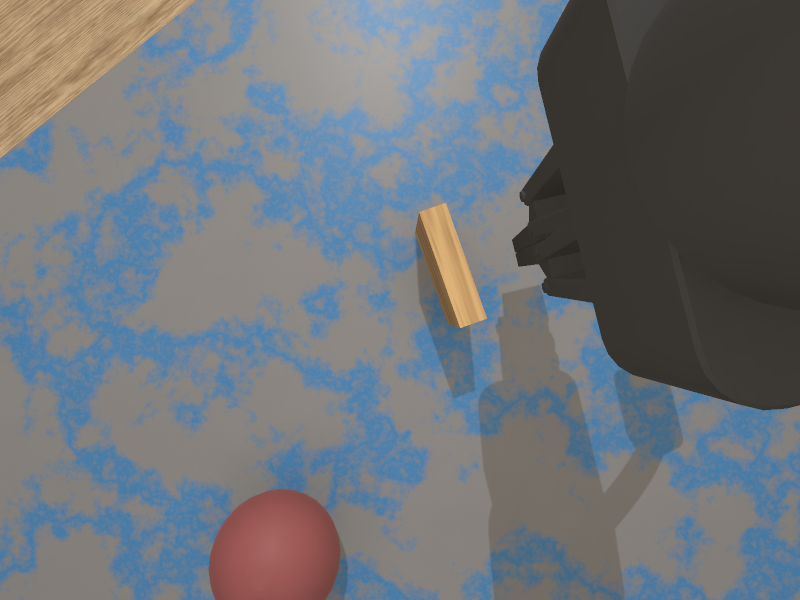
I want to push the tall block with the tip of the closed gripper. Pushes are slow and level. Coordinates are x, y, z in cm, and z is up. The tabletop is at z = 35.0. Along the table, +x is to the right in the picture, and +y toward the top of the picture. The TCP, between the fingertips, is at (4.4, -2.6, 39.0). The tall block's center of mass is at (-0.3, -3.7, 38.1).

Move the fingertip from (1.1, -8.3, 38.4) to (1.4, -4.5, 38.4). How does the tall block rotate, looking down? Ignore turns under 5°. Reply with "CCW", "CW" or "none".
CCW
